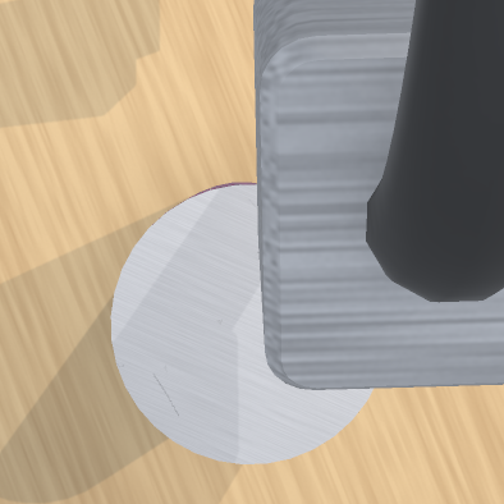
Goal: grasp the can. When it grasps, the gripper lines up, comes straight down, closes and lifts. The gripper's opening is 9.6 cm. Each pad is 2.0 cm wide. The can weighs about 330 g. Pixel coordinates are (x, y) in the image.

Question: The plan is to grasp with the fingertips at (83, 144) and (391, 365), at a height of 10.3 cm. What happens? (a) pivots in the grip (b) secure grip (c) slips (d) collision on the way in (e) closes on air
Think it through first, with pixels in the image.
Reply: Way in: clear.
The fingers overlap it by 1.9 cm from their tips.
Width at the pads: 6.7 cm
Once gripped, the pads press on it about 5° from head-on.
Weight: about 330 g
Center of mass: (245, 296), 1.1 cm horizontally from the middle of where it's gripped
The pads can hold that.
Answer: b
